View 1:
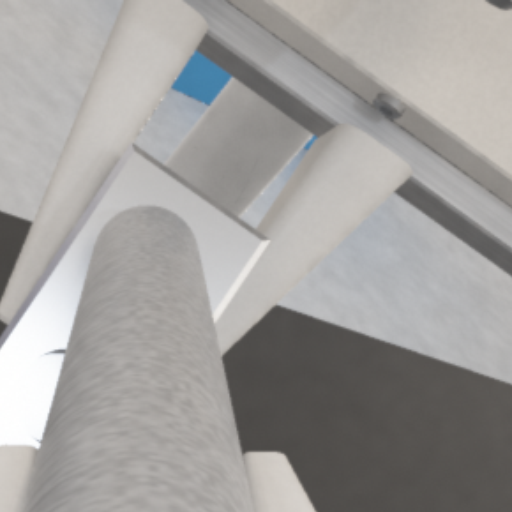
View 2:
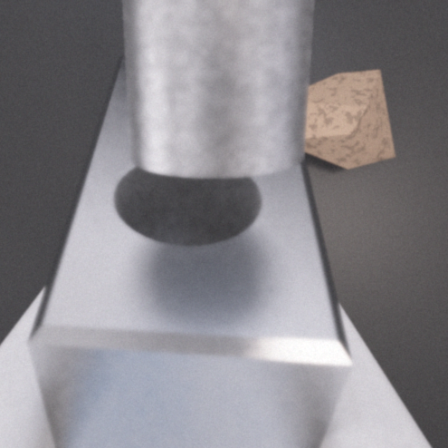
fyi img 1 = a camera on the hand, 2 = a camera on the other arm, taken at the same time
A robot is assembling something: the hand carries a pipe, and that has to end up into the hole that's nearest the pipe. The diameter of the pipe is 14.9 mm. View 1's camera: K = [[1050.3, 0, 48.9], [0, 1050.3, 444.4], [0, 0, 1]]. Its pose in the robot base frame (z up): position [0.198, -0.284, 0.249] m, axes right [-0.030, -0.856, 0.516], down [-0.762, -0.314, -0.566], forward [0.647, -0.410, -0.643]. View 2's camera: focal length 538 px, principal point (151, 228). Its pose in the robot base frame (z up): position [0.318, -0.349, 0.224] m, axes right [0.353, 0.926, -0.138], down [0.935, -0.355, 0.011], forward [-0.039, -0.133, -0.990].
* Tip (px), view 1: (145, 258)
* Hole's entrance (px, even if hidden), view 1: (135, 297)
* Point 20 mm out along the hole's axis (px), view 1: (157, 283)
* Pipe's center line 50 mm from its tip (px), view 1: (142, 362)
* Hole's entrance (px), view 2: (187, 195)
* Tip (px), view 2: (215, 155)
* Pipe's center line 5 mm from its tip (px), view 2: (216, 96)
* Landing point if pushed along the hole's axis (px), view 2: (210, 222)
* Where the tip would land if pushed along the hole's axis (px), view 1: (137, 265)
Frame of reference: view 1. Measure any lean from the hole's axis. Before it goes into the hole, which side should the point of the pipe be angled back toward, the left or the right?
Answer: It should be angled back toward the left.
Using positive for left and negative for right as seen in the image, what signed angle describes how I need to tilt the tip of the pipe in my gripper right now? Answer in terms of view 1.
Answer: 9°
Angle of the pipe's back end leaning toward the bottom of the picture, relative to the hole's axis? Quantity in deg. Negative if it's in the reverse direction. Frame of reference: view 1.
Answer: 18
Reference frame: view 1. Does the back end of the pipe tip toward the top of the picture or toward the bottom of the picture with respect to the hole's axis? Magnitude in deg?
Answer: Down, 18°
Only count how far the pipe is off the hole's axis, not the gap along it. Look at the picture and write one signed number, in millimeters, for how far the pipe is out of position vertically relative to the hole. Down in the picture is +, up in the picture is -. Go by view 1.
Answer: -4.7 mm
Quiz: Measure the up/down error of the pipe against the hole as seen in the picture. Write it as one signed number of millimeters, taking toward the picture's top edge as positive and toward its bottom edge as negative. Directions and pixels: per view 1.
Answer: +4.7 mm
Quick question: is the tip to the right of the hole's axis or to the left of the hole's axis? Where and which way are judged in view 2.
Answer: Right
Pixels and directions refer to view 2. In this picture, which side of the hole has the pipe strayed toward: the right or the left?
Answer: It has strayed toward the right.
